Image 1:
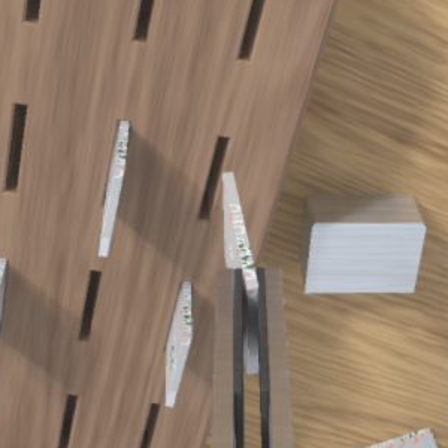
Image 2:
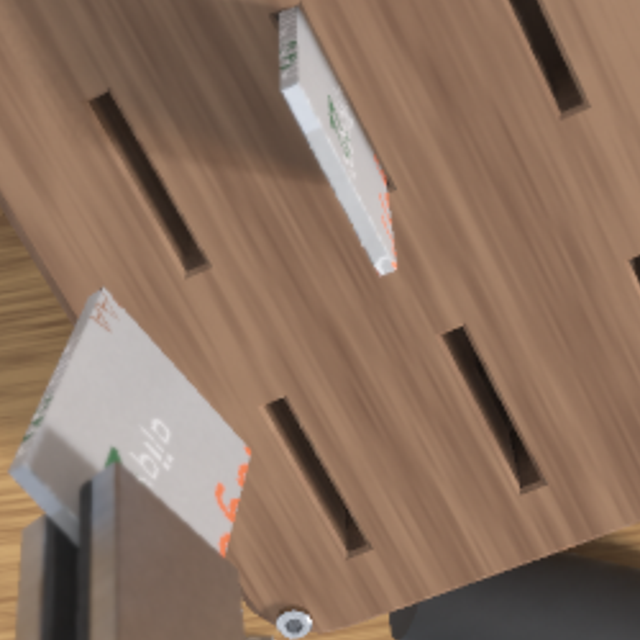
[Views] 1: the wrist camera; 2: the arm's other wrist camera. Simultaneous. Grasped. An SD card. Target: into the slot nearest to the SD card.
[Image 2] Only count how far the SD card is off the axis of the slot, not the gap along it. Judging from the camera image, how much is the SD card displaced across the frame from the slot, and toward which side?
4.8 mm toward the right
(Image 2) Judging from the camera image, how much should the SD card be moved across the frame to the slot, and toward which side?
4.8 mm toward the left
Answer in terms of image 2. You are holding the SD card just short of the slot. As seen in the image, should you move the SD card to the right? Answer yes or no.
No
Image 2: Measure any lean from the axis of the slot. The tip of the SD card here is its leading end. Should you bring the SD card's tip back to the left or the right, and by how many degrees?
The left, 8°
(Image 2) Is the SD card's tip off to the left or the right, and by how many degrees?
The right, 8°
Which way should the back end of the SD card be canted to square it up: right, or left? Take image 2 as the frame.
It should be canted right.
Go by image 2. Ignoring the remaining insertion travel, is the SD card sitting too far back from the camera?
Yes.
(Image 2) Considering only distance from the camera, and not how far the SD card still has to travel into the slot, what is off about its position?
It is too far from the camera
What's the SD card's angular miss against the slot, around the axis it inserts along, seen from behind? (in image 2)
14 degrees counterclockwise
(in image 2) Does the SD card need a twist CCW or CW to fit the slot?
It needs a 14° twist CW.
